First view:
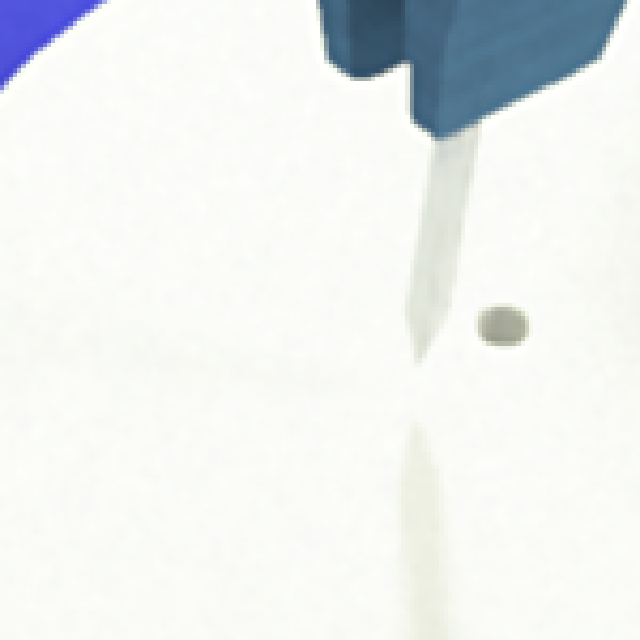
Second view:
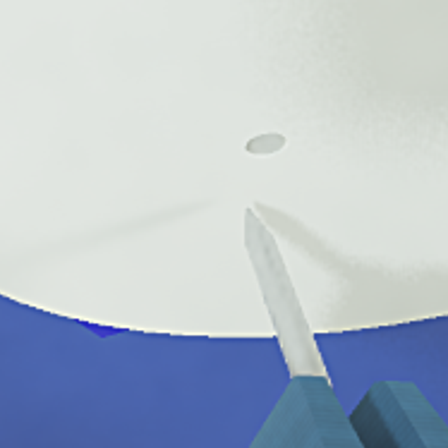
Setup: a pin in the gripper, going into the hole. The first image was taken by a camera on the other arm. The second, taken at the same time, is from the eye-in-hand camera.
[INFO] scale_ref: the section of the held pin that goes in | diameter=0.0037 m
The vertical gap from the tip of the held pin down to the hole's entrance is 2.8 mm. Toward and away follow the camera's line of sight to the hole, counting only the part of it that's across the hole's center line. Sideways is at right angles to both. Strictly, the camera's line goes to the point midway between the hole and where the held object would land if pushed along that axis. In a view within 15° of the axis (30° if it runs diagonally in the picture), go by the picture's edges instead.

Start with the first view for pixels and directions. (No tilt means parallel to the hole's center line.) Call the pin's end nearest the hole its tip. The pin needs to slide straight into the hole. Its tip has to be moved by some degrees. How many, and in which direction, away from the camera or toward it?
6 degrees, away from the camera.
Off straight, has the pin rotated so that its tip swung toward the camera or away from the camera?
Toward the camera
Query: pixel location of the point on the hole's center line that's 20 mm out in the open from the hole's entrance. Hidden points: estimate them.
[518, 145]
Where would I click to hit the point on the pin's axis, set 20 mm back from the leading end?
[451, 165]
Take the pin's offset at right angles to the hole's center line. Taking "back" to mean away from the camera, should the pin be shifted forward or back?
back
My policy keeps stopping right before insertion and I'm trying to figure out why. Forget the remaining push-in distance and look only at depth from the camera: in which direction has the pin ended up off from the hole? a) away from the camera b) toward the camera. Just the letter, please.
b
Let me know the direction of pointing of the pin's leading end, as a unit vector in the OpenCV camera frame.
[-0.11, 0.79, 0.61]
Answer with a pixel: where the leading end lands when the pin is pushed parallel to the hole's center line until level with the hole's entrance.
[416, 388]
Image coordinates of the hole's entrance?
[502, 325]
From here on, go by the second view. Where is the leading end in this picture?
[247, 208]
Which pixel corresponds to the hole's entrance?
[266, 145]
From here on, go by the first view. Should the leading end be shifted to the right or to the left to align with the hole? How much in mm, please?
Right, 6.6 mm
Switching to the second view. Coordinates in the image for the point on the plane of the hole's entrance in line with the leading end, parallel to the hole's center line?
[241, 191]
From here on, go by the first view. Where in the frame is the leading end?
[417, 364]
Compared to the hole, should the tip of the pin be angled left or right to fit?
Right.
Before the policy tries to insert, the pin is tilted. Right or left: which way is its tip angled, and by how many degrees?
Left, 5 degrees
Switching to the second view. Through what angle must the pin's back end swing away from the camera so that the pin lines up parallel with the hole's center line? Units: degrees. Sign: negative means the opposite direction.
+7
